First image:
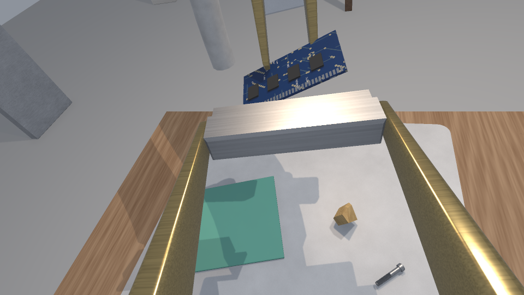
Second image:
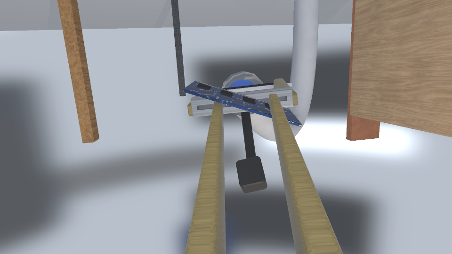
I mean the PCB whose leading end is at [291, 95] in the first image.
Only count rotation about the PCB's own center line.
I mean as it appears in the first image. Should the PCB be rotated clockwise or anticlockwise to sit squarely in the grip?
Clockwise
